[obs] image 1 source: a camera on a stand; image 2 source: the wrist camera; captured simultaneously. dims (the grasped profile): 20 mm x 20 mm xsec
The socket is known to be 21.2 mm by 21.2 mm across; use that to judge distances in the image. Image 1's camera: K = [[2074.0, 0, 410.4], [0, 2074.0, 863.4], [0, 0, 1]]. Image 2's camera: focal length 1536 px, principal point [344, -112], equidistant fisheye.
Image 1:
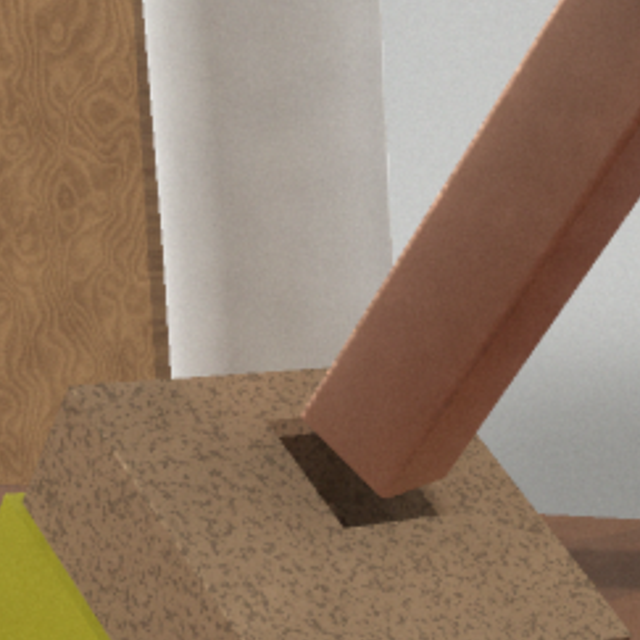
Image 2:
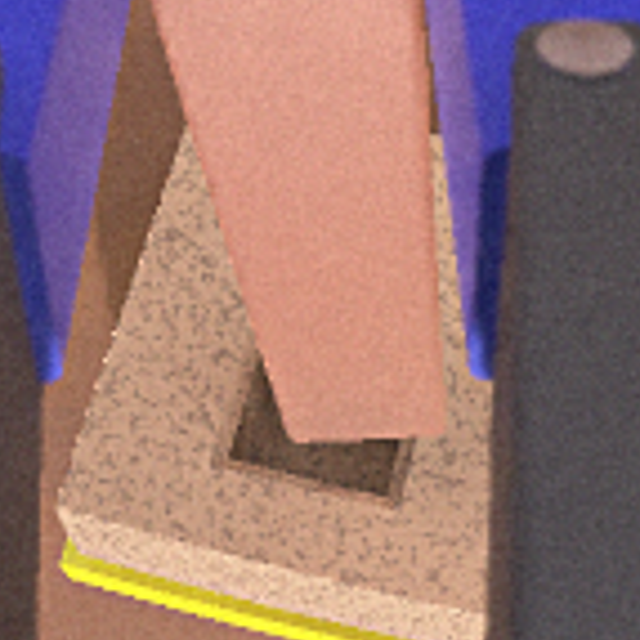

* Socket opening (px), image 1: [363, 467]
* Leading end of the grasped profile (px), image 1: [374, 445]
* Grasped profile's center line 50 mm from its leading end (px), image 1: [540, 193]
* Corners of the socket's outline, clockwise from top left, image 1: [281, 428], [378, 419], [444, 506], [347, 519]
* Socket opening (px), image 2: [327, 400]
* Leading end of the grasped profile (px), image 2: [364, 366]
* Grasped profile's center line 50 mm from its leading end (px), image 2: [332, 178]
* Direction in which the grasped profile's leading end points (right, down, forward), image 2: [0.08, 0.64, 0.76]
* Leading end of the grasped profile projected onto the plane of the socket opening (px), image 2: [361, 387]
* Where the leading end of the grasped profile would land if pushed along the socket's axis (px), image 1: [354, 482]
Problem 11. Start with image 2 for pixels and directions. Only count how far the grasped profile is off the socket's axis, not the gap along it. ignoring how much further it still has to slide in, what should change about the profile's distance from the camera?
make it closer
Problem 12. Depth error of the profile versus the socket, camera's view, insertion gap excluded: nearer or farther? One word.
farther
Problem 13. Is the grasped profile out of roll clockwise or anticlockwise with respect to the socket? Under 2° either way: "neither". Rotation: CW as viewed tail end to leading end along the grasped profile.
Anticlockwise
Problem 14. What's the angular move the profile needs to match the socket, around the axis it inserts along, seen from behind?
15 degrees clockwise
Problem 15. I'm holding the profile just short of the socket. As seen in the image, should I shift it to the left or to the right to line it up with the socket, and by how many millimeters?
To the left, 4.4 mm
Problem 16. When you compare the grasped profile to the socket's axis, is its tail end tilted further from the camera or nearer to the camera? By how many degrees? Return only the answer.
Further, 1°
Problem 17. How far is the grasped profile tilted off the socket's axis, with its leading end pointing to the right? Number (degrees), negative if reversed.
+7
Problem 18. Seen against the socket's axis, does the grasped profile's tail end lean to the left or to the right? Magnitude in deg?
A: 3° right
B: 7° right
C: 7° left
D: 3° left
C
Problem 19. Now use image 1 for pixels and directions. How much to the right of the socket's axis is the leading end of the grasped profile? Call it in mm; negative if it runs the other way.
-0.2
